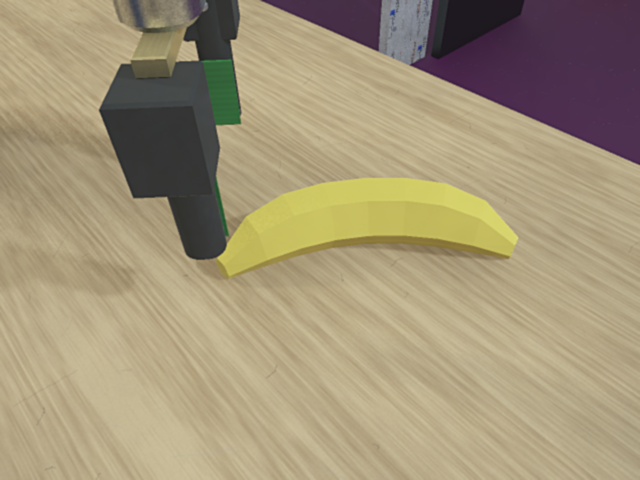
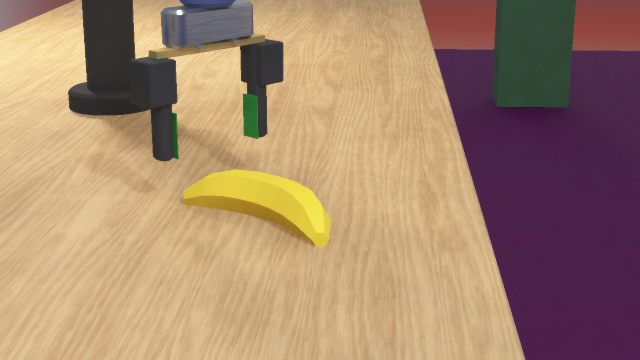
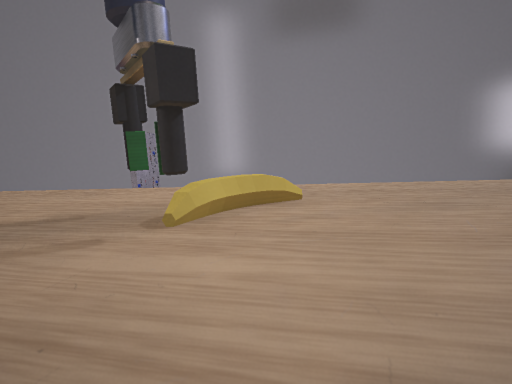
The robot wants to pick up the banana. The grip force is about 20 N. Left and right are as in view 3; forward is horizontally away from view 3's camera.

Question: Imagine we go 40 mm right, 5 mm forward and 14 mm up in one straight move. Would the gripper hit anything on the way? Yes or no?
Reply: No
